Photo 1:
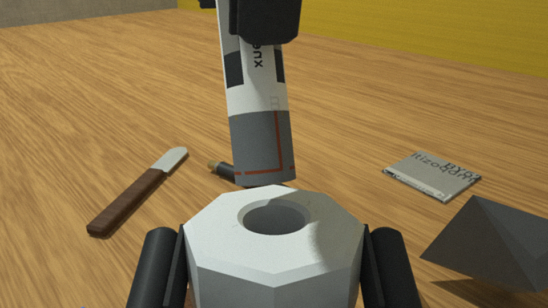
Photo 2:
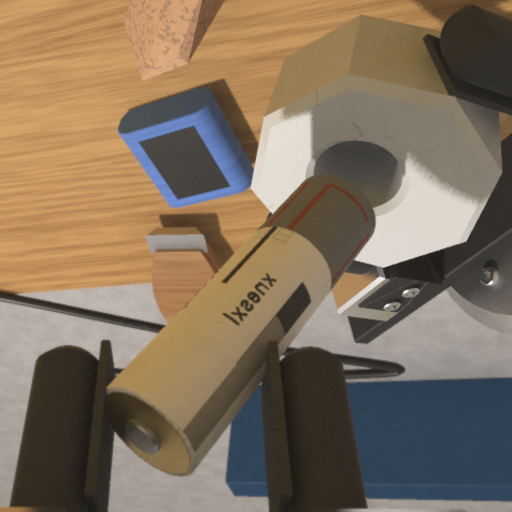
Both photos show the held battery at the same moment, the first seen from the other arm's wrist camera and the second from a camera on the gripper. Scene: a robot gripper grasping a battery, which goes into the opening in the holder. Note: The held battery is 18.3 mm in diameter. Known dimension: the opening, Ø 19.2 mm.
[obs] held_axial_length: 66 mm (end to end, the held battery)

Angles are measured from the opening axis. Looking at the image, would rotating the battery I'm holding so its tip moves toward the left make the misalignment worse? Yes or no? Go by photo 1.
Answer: No
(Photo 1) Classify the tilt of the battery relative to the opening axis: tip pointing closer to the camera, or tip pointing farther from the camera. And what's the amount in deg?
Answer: closer, 19°
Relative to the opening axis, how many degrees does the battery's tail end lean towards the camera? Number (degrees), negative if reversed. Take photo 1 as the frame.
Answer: -19
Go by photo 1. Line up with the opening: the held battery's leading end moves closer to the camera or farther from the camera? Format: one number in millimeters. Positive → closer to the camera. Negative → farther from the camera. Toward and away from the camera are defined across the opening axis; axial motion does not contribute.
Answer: 2
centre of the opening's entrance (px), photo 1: (273, 215)
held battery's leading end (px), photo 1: (266, 182)
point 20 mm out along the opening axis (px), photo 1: (273, 153)
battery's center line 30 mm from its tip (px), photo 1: (255, 82)
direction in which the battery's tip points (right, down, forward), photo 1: [0.11, 0.99, 0.02]
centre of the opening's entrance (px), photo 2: (356, 180)
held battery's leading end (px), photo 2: (335, 211)
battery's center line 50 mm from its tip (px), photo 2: (201, 368)
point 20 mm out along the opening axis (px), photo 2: (345, 243)
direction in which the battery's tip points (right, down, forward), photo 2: [0.58, -0.53, 0.62]
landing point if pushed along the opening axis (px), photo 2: (341, 181)
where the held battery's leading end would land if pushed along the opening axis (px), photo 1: (266, 211)
